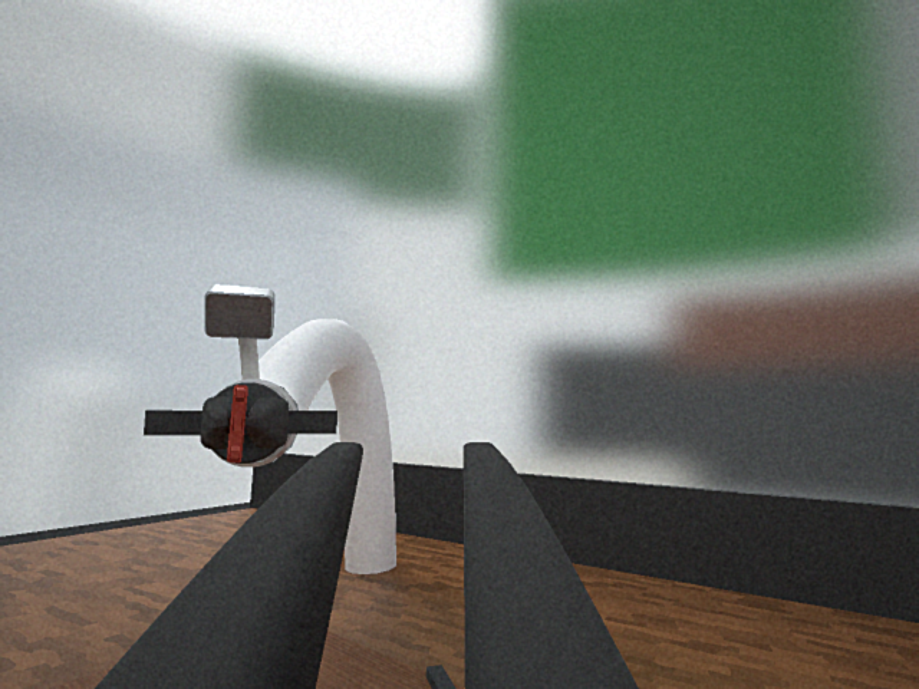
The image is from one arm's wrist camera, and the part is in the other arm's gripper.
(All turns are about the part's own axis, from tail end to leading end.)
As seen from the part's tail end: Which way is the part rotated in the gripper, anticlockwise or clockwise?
anticlockwise
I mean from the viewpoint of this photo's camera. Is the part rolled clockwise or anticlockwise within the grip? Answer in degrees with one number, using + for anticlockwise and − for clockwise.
-2
